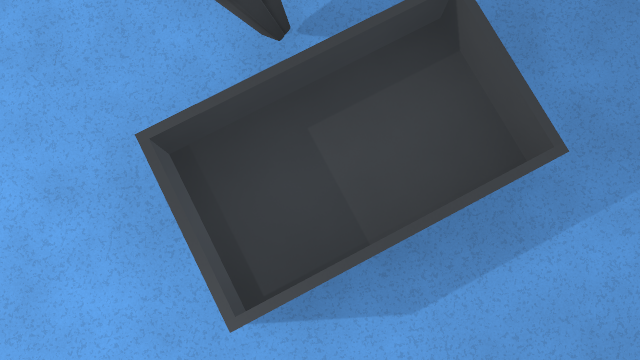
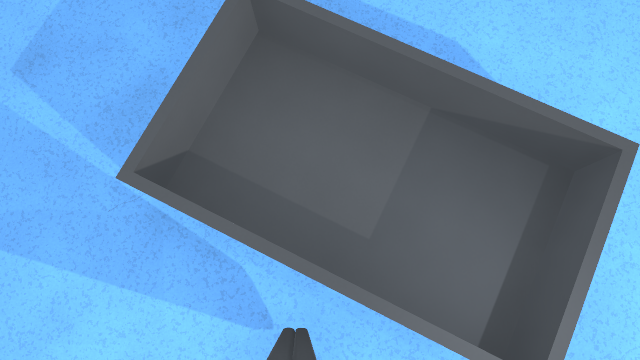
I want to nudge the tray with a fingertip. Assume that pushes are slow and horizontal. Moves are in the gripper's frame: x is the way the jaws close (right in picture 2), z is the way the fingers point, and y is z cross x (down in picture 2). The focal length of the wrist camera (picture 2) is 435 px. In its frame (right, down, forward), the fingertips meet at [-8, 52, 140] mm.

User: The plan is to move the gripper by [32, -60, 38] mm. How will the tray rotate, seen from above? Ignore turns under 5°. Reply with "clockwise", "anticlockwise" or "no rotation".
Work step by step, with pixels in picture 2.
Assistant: The push goes from [295, 342] to [388, 133].
In picture 2, it goes mostly up.
The center of mass is at [371, 176].
The push's line passes through the center of mass.
Pushing up, through the center of mass, slides it with almost no turn.
Answer: no rotation

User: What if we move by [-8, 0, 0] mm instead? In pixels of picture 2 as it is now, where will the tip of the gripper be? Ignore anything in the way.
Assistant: [272, 342]
